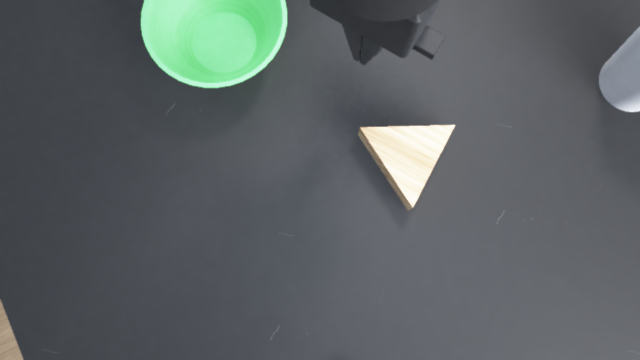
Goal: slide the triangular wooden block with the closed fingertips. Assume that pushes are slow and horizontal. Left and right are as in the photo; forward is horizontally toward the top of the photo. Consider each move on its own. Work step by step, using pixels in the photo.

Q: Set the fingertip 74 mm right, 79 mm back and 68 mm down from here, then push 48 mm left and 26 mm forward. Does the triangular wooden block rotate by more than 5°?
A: Center of mass: (406, 156)
Path: (451, 185) to (389, 153)
Looking along the push, its line passes 6 mm left of the center of mass.
Pushing on the left turns it clockwise.
Answer: Yes

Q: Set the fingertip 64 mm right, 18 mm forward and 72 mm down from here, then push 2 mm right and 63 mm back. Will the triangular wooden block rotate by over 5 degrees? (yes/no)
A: Center of mass: (406, 156)
Path: (433, 70) to (438, 144)
Looking along the push, its line passes 26 mm left of the center of mass.
Pushing on the left turns it clockwise.
Answer: yes

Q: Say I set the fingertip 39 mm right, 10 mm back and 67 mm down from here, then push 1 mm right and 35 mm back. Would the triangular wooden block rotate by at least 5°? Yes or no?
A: Center of mass: (406, 156)
Path: (404, 102) to (407, 144)
The line of the push goes through the center of mass.
That leaves almost no lever to turn it.
Answer: No

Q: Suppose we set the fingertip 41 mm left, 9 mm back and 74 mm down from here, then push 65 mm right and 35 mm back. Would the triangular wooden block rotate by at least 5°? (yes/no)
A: Center of mass: (406, 156)
Path: (306, 102) to (386, 144)
Looking along the push, its line passes 1 mm left of the center of mass.
That leaves almost no lever to turn it.
Answer: no

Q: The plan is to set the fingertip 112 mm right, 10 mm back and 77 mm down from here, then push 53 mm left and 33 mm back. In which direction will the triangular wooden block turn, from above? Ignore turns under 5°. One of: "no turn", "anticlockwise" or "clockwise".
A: Center of mass: (406, 156)
Path: (490, 104) to (427, 144)
The line of the push goes through the center of mass.
That leaves almost no lever to turn it.
Answer: no turn
